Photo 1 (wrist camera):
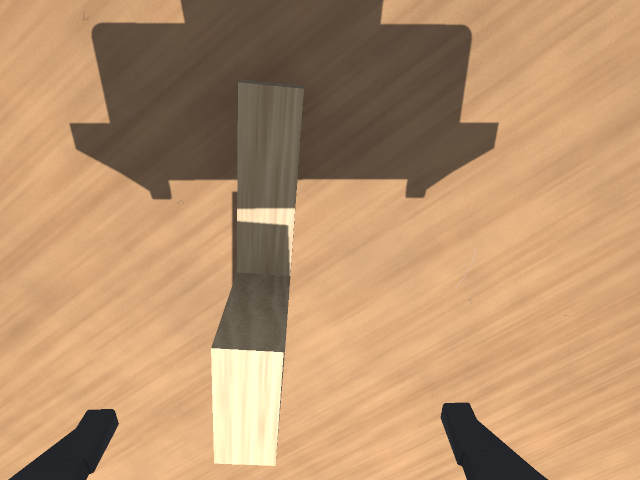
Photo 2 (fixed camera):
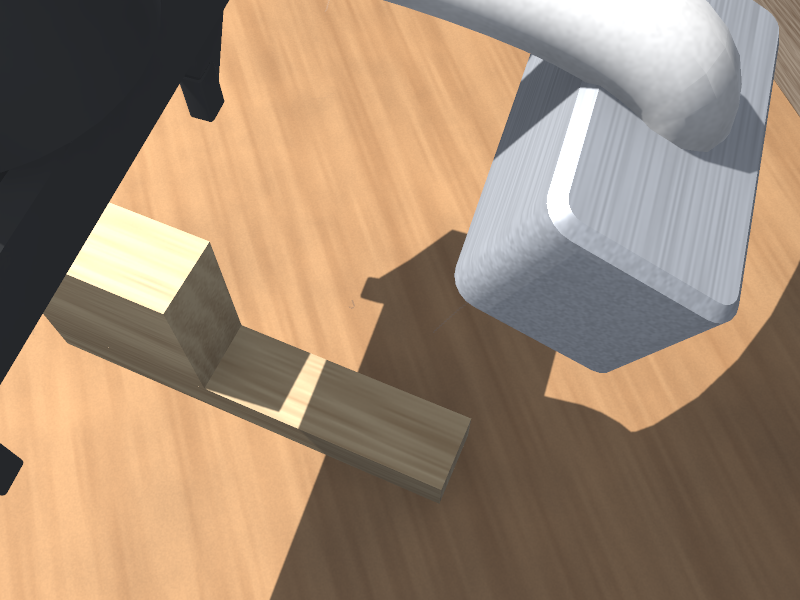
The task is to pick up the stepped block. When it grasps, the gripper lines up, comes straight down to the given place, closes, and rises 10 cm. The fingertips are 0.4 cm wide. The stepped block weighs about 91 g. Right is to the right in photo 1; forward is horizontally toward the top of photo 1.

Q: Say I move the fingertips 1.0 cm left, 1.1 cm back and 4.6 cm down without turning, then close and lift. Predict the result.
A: It's held firmly, and lifts cleanly.
